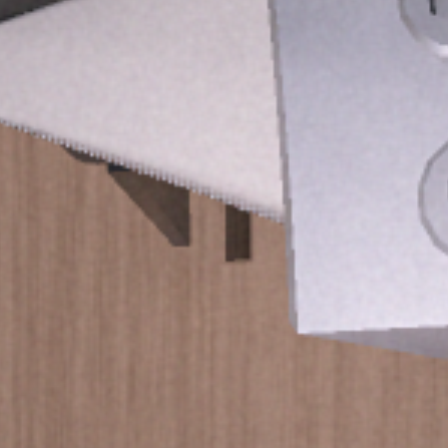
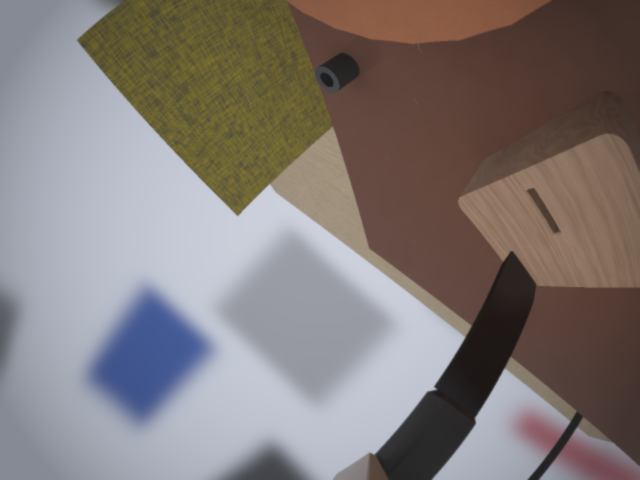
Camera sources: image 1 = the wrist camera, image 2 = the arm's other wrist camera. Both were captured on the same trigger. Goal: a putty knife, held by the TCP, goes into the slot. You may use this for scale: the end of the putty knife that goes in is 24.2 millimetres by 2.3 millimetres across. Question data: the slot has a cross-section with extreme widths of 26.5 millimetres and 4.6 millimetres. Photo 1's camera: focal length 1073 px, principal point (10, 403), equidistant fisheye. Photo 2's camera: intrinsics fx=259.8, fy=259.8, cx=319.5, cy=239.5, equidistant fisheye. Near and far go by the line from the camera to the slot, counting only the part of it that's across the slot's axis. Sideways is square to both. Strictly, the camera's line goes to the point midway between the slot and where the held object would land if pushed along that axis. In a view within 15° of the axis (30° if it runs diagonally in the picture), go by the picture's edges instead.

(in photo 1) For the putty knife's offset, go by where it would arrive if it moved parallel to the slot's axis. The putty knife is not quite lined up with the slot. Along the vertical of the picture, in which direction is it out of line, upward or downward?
Downward
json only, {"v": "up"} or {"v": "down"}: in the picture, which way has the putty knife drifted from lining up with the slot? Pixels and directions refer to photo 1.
{"v": "down"}
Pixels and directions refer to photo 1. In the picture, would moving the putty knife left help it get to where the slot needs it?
No
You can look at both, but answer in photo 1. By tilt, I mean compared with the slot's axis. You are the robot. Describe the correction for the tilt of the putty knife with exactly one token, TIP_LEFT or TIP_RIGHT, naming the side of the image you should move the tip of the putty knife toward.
TIP_RIGHT
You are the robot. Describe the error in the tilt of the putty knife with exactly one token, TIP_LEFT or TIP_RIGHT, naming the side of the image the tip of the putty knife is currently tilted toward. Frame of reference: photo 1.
TIP_LEFT
